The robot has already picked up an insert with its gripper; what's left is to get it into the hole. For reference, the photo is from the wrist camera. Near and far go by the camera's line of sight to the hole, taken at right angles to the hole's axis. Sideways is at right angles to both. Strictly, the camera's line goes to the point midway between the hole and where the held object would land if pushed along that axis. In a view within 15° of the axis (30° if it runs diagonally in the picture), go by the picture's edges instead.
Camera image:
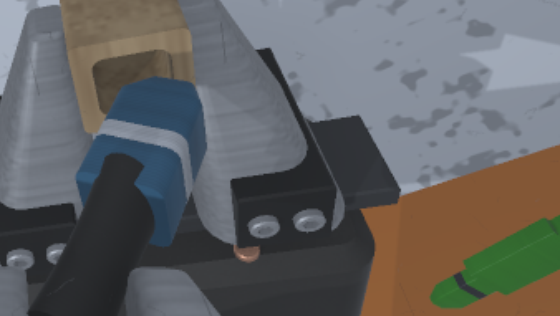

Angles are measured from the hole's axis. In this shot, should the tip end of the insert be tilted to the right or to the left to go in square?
It should be tilted to the left.
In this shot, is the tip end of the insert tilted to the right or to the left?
It's tilted to the right.
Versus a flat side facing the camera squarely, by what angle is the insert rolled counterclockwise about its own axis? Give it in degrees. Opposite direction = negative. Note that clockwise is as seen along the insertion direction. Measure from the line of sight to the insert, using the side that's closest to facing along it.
22
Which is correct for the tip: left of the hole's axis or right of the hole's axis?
Right
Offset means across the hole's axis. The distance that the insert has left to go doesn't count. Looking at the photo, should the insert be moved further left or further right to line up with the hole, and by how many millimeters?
Further left, 5.1 mm
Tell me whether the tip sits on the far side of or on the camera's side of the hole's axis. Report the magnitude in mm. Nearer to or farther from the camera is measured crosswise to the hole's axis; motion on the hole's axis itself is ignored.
Camera's side, 0.2 mm
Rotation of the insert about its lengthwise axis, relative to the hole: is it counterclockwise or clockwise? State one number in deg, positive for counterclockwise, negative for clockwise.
1
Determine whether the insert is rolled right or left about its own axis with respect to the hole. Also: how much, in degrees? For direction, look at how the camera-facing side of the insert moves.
Left, 1°
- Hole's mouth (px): (134, 84)
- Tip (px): (173, 95)
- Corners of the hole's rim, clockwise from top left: (89, 61), (170, 47), (177, 105), (101, 118)
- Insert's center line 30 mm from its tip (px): (98, 264)
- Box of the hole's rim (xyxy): [89, 47, 177, 118]
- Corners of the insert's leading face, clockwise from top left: (148, 75), (194, 82), (198, 115), (154, 107)
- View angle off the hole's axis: 42°
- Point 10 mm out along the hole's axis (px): (146, 129)
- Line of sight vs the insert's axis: 48°
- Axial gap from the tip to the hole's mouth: 4.7 mm
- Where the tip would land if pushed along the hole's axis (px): (167, 74)
